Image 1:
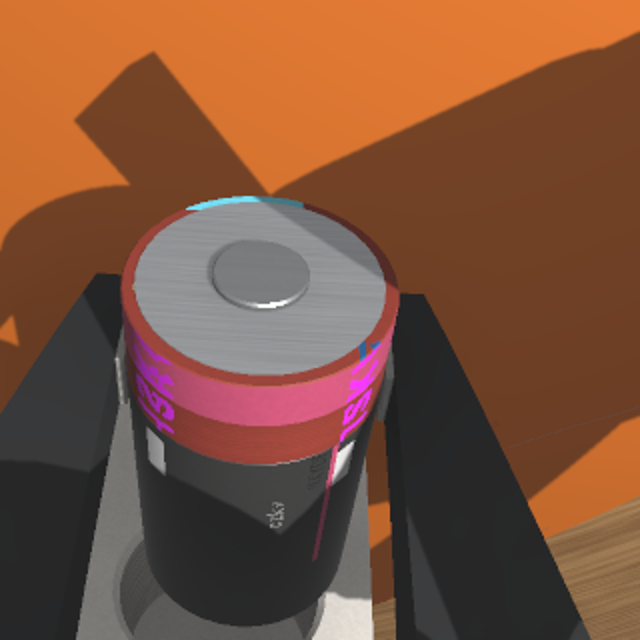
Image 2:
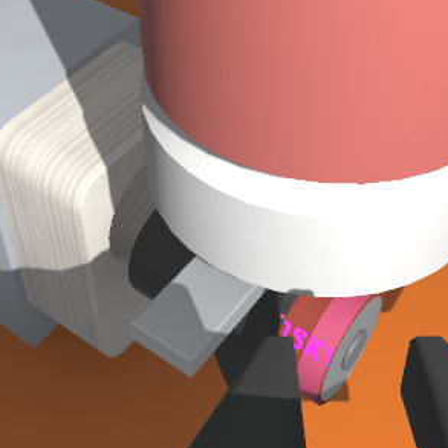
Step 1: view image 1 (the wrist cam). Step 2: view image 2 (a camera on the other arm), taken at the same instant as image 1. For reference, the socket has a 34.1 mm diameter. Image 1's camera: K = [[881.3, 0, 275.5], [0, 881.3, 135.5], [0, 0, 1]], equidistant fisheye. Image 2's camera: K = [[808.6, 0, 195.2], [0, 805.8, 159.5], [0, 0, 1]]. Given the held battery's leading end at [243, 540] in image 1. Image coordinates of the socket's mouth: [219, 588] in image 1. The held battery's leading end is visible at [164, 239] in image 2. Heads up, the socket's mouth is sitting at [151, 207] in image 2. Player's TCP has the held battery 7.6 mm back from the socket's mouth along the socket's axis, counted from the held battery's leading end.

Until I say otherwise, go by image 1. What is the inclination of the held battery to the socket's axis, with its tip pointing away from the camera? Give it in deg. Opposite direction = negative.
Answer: 0
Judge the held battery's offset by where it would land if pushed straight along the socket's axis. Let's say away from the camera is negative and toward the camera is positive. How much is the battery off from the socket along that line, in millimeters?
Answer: -5.6 mm
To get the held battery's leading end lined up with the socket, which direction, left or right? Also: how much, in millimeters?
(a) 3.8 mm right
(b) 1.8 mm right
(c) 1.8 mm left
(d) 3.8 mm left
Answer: d
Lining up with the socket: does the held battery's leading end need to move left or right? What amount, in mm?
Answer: 3.8 mm left
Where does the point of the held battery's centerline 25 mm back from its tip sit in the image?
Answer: [249, 456]
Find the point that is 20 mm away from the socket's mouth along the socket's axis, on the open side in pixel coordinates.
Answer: [220, 531]
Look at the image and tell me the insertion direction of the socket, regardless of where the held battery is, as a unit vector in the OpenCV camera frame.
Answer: [-0.06, 0.83, 0.55]
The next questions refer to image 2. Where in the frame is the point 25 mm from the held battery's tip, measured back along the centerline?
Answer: [236, 281]
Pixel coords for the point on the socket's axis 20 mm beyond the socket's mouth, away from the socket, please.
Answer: [206, 238]
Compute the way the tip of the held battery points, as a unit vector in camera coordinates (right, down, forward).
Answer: [-0.80, -0.41, 0.44]
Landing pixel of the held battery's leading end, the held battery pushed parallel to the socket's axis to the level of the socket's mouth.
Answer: [144, 227]
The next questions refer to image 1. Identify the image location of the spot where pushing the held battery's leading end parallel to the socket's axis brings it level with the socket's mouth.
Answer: [242, 561]
